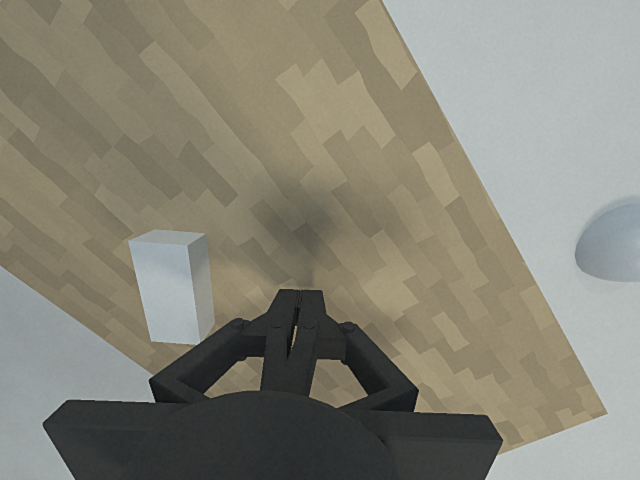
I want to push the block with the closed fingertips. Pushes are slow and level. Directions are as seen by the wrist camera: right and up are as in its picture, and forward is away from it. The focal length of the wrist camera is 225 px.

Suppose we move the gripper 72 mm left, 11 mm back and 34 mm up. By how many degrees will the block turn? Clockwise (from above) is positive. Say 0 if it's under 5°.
-46

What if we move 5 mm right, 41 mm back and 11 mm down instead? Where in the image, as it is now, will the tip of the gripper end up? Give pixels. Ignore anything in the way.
(305, 364)

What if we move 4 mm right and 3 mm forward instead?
(308, 296)

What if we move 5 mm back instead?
(299, 300)
